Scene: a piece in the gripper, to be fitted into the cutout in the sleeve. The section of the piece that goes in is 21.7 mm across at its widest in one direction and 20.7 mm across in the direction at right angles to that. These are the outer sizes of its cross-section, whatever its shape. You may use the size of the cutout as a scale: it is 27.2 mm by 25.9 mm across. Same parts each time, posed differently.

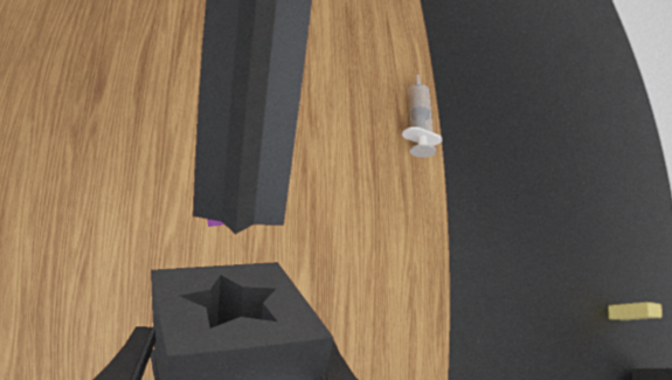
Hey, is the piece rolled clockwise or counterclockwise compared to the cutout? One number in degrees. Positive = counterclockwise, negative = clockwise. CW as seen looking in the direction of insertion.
17

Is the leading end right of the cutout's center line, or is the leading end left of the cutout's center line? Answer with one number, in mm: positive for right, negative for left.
0.1

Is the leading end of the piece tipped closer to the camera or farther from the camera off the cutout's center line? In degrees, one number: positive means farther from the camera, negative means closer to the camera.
2

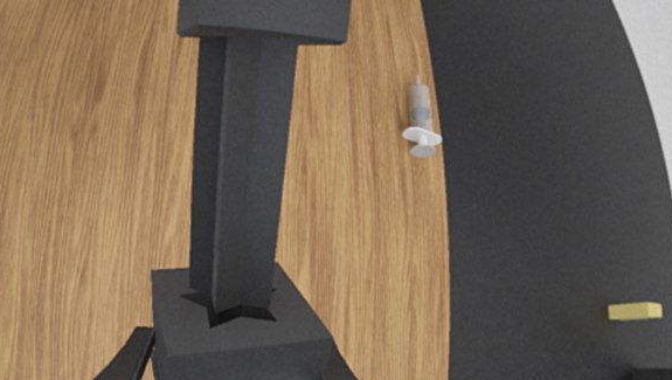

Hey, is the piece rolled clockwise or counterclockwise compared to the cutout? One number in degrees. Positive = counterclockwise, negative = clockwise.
0

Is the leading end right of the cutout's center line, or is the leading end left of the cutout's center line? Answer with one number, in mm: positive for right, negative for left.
0.0

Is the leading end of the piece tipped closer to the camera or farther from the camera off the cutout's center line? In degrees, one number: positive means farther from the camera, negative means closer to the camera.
0

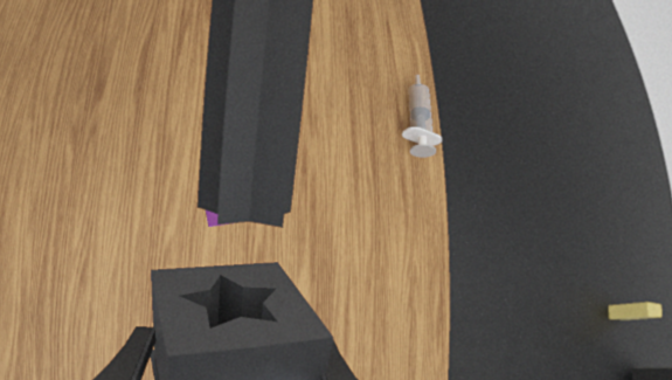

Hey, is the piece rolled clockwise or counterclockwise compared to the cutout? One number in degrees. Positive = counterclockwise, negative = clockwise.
-10

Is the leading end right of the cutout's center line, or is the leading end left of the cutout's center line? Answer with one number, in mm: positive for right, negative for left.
1.6

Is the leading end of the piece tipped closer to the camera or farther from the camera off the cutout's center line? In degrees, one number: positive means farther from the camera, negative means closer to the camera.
-4
